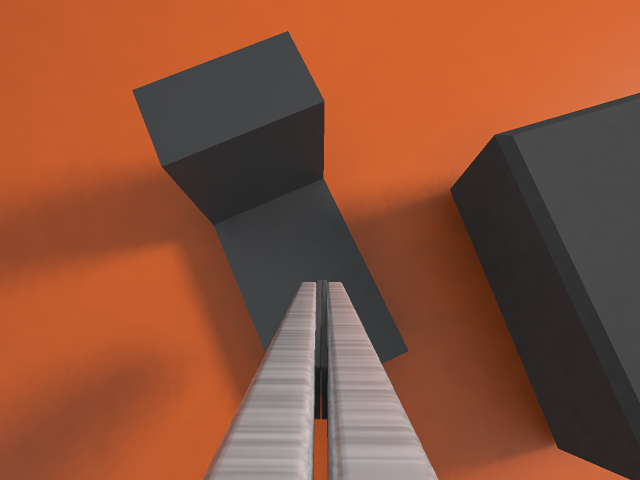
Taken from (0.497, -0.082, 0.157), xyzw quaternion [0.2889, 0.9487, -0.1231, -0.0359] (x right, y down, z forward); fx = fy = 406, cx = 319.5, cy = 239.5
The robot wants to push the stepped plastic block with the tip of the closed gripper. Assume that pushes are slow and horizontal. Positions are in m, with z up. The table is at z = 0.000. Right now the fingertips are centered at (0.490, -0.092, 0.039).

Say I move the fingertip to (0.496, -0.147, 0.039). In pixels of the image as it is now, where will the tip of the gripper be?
(208, 167)

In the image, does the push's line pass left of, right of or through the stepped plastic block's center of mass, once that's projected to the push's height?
Left of it

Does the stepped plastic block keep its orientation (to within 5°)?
No

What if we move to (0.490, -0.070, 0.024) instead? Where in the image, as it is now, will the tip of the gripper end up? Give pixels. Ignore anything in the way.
(360, 366)

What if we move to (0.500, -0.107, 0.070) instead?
(242, 256)

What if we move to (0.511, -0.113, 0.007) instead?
(242, 295)
